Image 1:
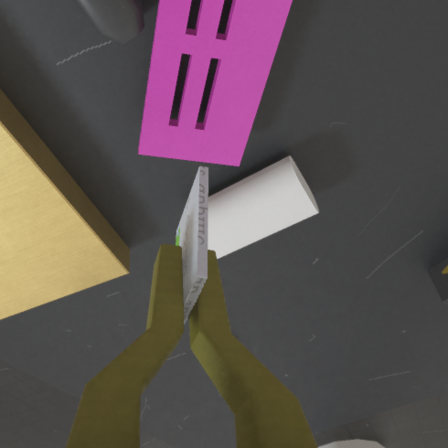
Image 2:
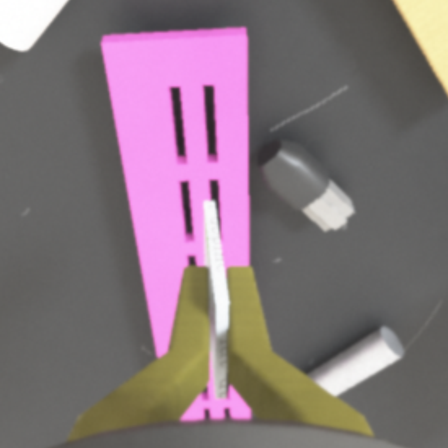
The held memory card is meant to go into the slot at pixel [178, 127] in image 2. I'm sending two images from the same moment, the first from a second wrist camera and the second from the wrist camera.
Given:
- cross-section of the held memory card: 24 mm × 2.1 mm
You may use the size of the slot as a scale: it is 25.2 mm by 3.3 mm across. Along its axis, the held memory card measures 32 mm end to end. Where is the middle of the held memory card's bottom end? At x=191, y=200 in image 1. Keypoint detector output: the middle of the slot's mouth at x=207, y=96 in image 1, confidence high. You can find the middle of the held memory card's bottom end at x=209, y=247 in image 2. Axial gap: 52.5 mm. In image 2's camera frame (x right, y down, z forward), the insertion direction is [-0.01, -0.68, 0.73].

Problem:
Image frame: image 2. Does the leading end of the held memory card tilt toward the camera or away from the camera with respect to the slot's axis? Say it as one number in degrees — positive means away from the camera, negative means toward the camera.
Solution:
6.4

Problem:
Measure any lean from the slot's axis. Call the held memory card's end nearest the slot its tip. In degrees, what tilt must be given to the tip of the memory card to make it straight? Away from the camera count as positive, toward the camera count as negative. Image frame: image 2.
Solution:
-6.4°

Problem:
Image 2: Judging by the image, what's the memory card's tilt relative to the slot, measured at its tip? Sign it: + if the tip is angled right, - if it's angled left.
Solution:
-3.2°

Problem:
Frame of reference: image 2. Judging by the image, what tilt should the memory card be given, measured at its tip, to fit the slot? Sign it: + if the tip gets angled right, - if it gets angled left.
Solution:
3.2°

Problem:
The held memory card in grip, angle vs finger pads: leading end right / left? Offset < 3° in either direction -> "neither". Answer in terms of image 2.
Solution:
left

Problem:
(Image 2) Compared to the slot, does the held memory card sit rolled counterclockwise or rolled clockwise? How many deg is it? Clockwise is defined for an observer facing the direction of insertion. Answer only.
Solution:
clockwise, 3.2°

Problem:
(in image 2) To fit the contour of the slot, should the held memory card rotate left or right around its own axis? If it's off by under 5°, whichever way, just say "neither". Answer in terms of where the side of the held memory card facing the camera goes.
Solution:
neither

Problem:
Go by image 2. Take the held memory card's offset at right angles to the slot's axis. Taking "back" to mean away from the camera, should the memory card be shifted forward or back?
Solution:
back

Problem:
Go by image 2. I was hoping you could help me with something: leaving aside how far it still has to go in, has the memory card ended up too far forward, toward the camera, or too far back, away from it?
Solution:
forward
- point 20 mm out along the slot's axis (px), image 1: x=212, y=130
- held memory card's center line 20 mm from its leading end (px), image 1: x=189, y=264
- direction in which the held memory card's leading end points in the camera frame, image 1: [0.05, -0.79, 0.61]
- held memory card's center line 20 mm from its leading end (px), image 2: x=216, y=309
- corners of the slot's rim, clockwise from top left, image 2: x=168, y=86, x=180, y=86, x=187, y=164, x=176, y=164
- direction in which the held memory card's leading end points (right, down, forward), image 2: [-0.06, -0.59, 0.80]
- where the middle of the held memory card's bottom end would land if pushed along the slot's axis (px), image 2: x=207, y=123
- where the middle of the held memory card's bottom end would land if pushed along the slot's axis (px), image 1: x=181, y=95
